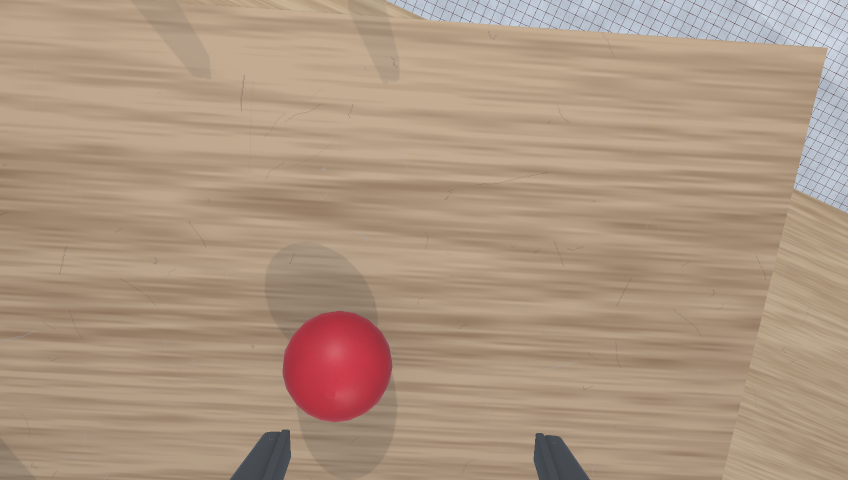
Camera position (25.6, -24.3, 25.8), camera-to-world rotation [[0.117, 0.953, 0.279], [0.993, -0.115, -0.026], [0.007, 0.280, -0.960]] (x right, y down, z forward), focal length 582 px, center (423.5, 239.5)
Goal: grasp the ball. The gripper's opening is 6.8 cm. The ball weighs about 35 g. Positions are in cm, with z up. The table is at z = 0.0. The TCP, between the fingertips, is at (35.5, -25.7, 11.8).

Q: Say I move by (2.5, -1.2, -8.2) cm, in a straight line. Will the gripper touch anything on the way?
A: Yes.

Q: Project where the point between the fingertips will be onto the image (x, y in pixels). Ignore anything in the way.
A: (395, 379)

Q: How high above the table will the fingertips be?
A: 3.6 cm
